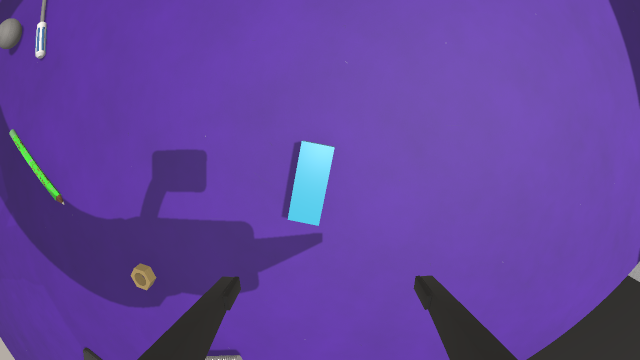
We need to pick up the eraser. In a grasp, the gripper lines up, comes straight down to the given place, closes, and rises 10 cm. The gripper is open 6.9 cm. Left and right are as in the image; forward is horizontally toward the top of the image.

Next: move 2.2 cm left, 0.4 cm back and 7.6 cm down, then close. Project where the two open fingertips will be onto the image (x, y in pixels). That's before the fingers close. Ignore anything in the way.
[242, 227] and [346, 228]

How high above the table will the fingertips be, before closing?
0.8 cm

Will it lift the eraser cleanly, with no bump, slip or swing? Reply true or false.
false

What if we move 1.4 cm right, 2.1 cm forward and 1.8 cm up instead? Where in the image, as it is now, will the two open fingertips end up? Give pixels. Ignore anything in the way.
[258, 257] and [475, 249]

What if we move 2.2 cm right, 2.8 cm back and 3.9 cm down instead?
[304, 291] and [424, 286]

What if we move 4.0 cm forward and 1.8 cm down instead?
[245, 175] and [410, 174]

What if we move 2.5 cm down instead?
[255, 256] and [399, 255]
